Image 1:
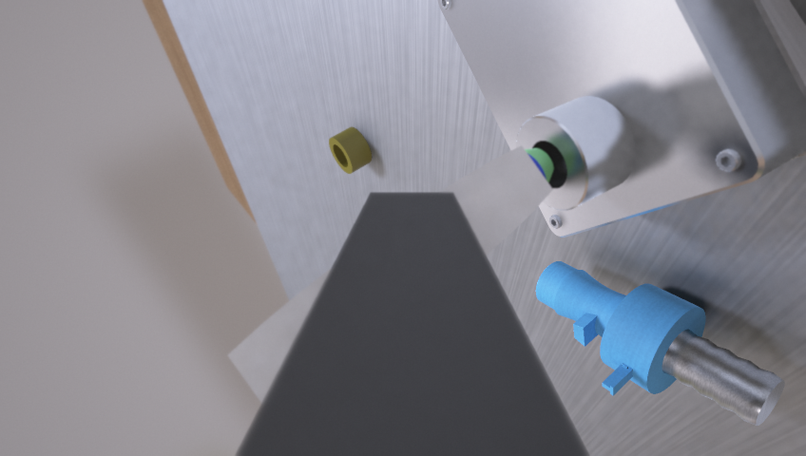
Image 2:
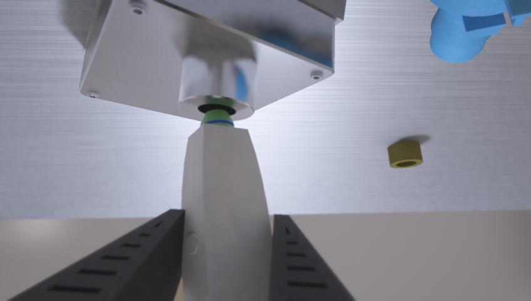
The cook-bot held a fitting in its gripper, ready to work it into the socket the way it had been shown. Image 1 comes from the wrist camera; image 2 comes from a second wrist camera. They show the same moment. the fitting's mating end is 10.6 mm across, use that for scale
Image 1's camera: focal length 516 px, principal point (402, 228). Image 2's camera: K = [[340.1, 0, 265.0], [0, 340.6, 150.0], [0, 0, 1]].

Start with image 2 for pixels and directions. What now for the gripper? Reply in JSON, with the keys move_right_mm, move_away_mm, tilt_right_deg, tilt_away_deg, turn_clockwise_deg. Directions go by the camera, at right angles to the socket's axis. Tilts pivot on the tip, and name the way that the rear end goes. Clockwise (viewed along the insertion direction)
{"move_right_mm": 0.1, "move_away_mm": -1.5, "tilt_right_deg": -8, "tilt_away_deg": 7, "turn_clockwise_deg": 0}

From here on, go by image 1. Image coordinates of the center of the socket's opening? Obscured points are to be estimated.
(548, 164)

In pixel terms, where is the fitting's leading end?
(541, 161)

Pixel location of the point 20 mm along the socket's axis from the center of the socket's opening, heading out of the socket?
(480, 196)

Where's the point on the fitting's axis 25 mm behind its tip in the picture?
(462, 219)

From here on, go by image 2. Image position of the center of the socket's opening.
(217, 110)

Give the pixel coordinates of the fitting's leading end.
(216, 114)

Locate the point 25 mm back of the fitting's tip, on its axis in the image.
(222, 191)

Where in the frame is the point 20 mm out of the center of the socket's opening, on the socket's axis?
(211, 173)

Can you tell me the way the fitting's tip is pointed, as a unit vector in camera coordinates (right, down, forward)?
[-0.12, -0.95, 0.30]

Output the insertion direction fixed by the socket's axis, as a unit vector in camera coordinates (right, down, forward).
[0.05, -0.98, 0.21]

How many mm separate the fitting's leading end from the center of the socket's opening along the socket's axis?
0.8 mm

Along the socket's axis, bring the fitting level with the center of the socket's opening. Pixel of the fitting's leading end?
(216, 111)

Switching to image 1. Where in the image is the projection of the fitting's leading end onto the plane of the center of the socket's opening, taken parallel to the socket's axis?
(544, 160)

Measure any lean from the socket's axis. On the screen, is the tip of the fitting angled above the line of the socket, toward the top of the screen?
Yes
